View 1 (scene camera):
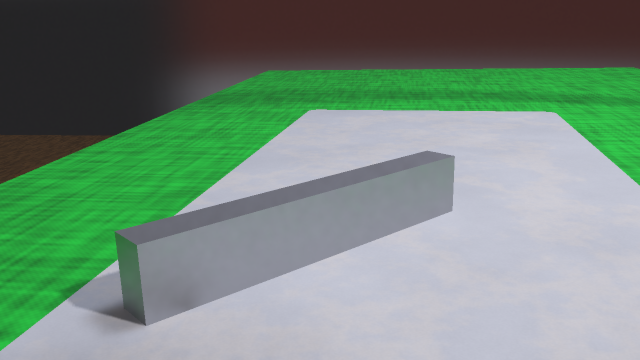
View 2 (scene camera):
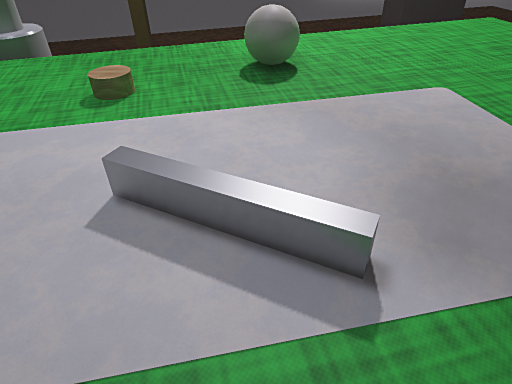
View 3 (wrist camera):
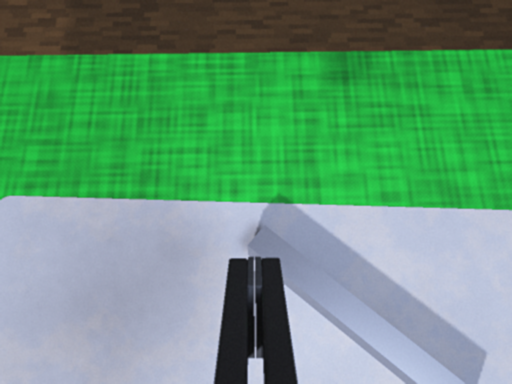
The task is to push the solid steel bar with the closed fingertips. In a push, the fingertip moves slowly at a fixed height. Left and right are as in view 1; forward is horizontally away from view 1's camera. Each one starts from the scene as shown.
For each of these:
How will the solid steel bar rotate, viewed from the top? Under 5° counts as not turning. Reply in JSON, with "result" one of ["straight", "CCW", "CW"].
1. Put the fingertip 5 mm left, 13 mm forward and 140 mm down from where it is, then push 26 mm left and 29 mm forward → {"result": "CW"}
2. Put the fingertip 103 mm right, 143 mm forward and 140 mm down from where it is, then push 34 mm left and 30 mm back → {"result": "straight"}
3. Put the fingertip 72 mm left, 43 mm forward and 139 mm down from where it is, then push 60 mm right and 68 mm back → {"result": "CCW"}
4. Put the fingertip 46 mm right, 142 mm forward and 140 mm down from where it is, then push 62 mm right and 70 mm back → {"result": "CW"}
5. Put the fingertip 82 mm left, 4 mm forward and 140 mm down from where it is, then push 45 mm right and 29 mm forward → {"result": "straight"}
